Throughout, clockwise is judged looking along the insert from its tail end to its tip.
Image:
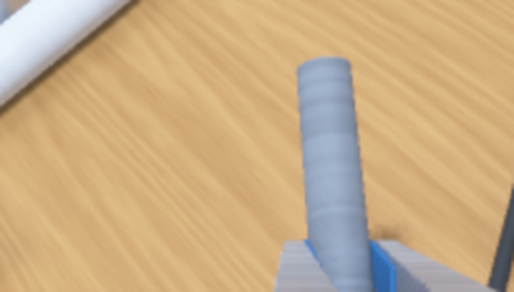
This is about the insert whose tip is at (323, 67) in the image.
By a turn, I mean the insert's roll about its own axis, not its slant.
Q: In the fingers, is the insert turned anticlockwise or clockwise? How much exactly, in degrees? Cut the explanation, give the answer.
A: Anticlockwise, 17°
